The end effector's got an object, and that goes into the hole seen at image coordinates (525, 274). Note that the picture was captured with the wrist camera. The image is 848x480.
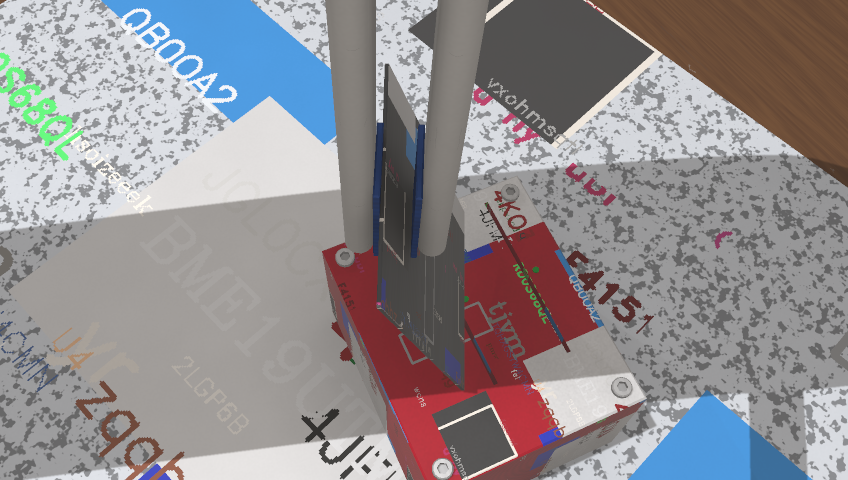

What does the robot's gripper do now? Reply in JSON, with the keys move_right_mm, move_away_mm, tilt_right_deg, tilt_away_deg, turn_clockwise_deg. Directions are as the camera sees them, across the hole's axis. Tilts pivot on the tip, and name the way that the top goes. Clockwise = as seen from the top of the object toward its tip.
{"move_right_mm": 16.5, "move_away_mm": 14.8, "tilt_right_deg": 13, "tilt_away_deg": 10, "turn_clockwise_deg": -26}
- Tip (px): (463,297)
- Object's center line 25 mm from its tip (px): (445,271)
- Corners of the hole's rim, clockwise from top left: (485,206), (489,204), (569,348), (565,349)
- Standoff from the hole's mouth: 5.9 mm
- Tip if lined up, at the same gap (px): (528,266)
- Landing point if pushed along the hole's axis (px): (461,305)
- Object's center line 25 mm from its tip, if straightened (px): (468,260)
